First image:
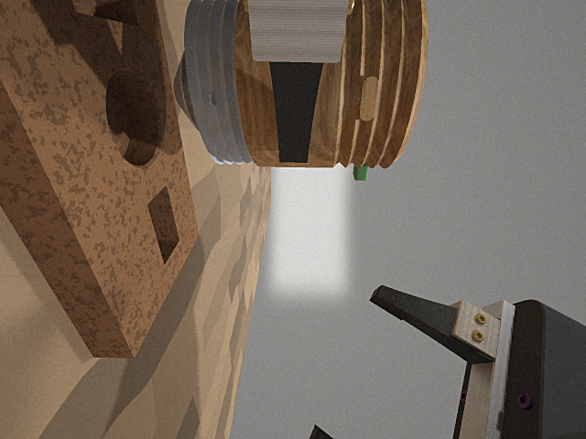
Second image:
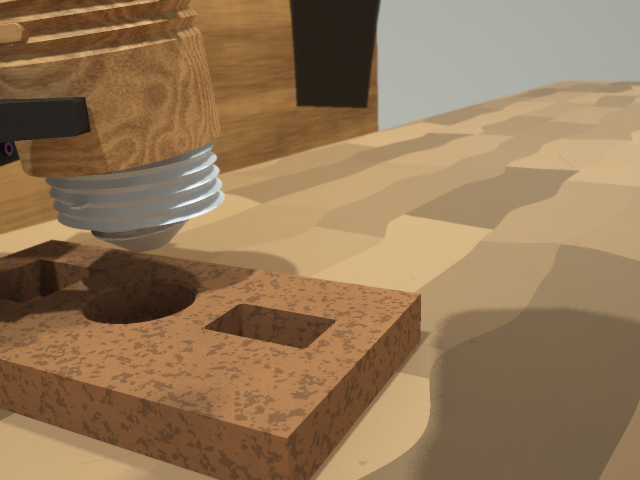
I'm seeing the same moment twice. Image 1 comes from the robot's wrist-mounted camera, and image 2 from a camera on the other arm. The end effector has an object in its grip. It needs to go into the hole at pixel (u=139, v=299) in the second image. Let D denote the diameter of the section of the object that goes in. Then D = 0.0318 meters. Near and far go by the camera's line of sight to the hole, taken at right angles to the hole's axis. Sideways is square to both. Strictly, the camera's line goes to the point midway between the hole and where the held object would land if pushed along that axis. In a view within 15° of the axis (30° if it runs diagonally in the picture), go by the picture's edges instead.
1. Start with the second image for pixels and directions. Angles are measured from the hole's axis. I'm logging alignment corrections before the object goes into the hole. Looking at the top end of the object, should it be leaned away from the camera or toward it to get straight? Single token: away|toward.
away
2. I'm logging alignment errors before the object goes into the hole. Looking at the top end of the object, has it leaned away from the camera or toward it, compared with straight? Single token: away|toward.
toward
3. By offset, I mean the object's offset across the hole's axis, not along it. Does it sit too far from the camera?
Yes.
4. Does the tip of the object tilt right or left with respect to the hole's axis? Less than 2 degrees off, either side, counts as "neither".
right
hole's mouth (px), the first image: x=138, y=120
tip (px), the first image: x=182, y=92
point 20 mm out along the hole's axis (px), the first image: x=193, y=122
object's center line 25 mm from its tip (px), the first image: x=243, y=91
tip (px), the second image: x=149, y=243
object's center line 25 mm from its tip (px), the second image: x=130, y=168
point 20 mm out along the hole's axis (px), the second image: x=131, y=235
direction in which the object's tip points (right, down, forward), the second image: [0.14, 0.92, 0.37]
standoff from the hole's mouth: 11.9 mm
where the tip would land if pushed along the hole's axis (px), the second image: x=154, y=278
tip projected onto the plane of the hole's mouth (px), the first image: x=153, y=91
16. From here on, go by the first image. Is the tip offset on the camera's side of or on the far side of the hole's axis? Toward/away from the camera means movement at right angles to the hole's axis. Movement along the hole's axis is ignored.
far side
